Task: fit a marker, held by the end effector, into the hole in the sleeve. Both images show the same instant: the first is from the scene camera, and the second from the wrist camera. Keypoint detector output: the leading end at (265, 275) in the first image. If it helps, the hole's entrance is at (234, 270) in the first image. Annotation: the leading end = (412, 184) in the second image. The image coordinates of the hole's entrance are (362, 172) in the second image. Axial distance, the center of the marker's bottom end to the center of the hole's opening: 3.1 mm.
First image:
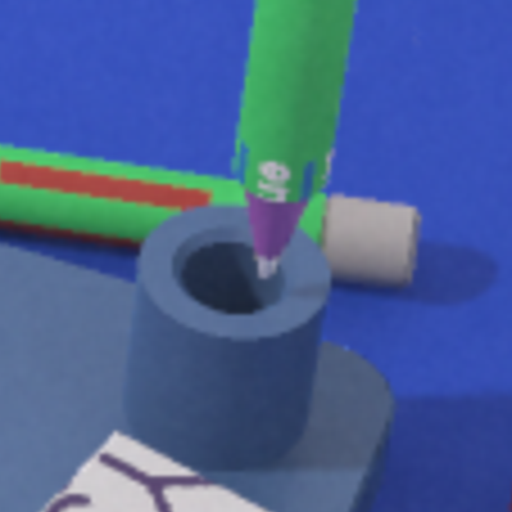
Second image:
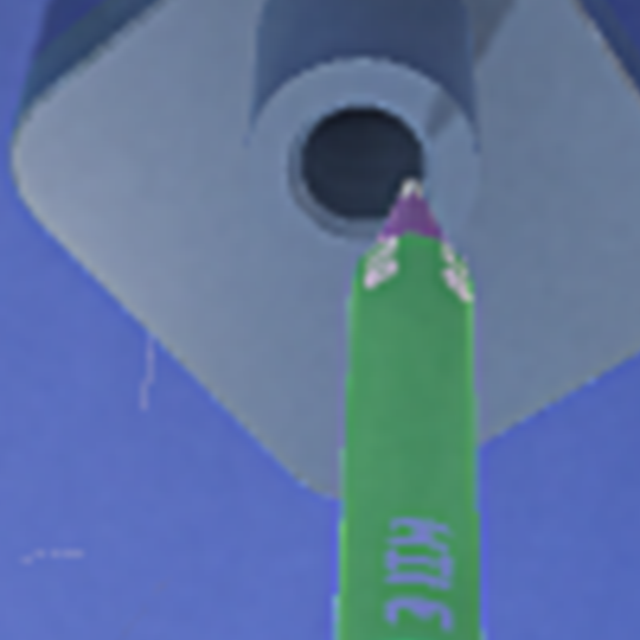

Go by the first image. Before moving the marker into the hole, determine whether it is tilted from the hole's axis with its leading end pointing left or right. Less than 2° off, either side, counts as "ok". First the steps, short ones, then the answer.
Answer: Leading end at (265, 275)
30 mm back along its center line: (292, 95)
If it were straight, that would be at (291, 97)
The difference has a component of 0.1 px left
At about 8.64 px/mm, that's 0.1 / 8.64 = 0.0 mm
Its rear end leans asin(0.0 / 30) = 0° that way
Answer: ok
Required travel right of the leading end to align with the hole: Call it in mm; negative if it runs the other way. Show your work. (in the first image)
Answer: Leading end at (265, 275), hole at (234, 270)
Gap along the axis ≈ 3.1 mm
Pushed straight in, it lands at (262, 293)
Its miss has a component of 31.0 px right
Scale that way ≈ 8.28 px/mm
Offset = 31.0 / 8.28 = 3.7 mm
Answer: -3.7
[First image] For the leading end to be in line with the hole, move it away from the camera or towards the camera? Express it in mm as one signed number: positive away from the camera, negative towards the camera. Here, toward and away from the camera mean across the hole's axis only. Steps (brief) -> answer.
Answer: The first image: leading end at (265, 275), hole at (234, 270)
The second image: leading end at (412, 184), hole at (362, 172)
Let g be the gap along the axis, d the offset away from the first image's camera, and s the offset to the right in the first image
s ≈ 3.7 mm
In the first image it looks -0.1 mm out along the axis: 0.71 g + 0.7 d = -0.1
In the second image it looks 0.9 mm out along the axis: 0.52 g - 0.55 d - 0.66 s = 0.9
Solving: g = 3.0 mm, d = -3.2 mm
Answer: 3.2
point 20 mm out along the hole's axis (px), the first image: (251, 154)
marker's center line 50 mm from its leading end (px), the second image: (409, 518)
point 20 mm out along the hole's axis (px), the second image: (361, 291)
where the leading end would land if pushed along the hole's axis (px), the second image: (412, 166)
